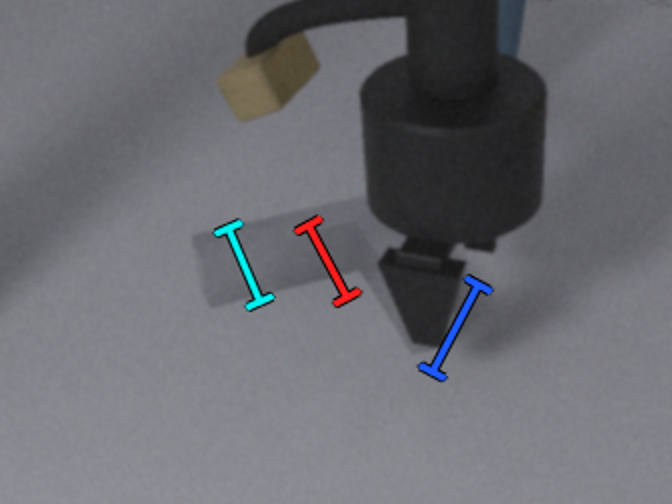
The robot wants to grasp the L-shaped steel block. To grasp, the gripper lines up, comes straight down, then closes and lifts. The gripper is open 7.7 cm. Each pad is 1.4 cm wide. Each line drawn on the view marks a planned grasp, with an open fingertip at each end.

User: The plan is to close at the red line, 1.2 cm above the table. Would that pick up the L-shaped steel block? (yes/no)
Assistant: yes
